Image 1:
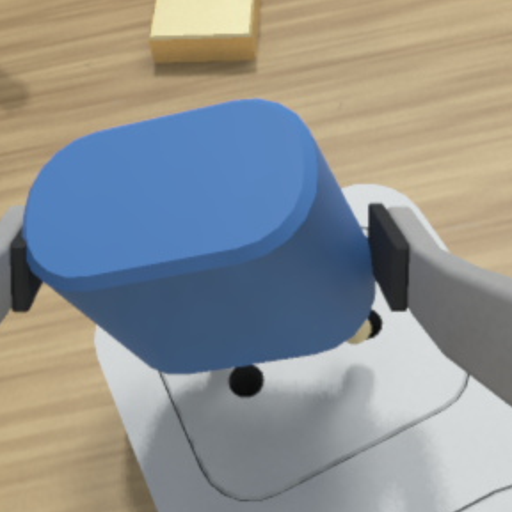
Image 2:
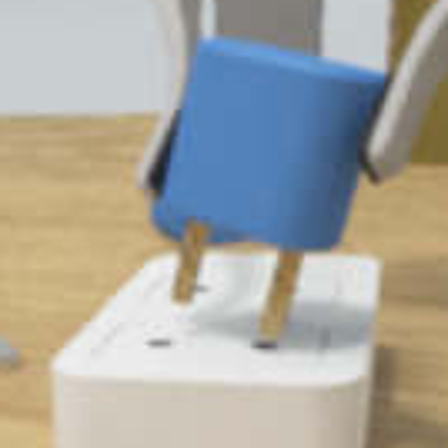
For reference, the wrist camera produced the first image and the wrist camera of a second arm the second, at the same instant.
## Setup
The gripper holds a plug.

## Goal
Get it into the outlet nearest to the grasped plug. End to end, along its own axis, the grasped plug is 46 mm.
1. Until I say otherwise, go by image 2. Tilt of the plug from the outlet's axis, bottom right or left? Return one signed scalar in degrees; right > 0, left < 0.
-13

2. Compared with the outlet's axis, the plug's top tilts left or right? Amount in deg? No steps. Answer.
13 degrees right

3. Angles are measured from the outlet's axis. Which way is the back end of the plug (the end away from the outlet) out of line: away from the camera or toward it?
Toward it

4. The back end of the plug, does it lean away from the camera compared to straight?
No

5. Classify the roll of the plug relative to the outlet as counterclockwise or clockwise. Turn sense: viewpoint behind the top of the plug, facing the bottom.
clockwise

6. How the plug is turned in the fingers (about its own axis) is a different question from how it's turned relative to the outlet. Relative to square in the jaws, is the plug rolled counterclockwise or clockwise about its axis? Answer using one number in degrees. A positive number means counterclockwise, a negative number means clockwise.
2

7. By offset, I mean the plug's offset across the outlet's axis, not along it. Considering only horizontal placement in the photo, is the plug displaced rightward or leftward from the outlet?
It's displaced rightward.

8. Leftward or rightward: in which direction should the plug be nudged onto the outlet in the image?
Leftward

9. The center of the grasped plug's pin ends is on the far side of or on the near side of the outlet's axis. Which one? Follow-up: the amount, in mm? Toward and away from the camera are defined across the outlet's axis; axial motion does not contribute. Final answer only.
1 mm to the near side

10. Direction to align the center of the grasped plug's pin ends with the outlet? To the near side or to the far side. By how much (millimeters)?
1 mm to the far side
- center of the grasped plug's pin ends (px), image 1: (289,341)
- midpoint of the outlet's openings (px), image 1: (306,351)
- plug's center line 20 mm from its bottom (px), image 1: (243,286)
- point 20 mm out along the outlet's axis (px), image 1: (296,283)
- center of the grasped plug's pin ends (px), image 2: (223,319)
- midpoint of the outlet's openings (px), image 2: (211,344)
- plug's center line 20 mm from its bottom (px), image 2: (251,212)
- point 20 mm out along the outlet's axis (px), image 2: (212,236)
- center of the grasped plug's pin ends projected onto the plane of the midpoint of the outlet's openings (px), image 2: (222,345)
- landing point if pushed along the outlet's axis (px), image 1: (291,356)

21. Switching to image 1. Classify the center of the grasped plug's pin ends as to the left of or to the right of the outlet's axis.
left

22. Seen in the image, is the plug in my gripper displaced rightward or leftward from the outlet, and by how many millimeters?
Leftward, 2 mm

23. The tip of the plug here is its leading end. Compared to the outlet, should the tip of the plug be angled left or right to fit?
Left.
